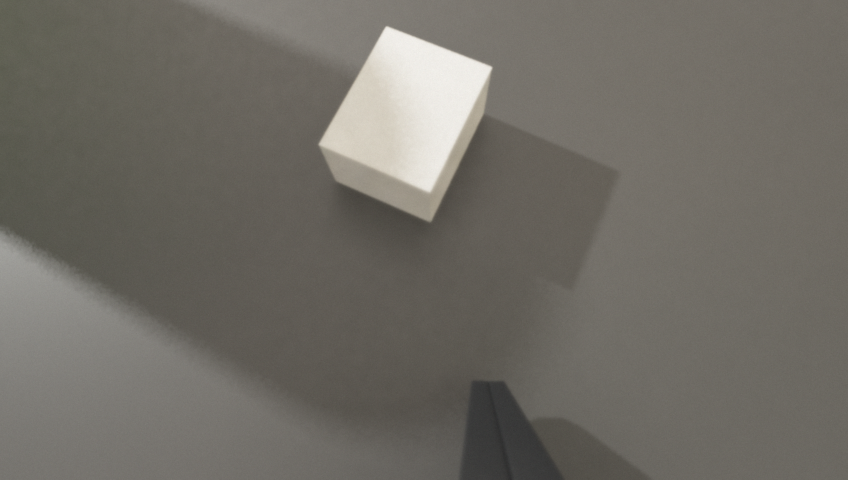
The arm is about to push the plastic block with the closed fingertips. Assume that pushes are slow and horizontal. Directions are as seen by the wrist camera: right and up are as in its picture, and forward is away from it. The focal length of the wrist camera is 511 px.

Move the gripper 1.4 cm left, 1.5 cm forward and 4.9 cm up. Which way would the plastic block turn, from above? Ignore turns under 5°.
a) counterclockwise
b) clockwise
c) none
c
